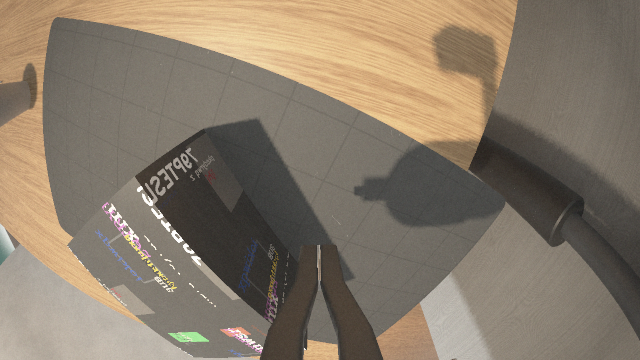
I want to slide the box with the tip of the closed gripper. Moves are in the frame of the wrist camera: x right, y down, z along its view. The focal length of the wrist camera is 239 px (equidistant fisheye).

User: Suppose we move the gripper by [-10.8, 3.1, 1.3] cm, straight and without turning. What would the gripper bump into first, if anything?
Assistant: The box

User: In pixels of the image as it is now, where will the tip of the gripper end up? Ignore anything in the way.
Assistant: [177, 274]

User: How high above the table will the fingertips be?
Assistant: 7.0 cm

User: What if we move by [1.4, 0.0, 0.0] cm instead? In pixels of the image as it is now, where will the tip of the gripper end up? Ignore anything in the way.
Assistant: [343, 250]

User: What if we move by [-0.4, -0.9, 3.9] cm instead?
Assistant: [313, 224]
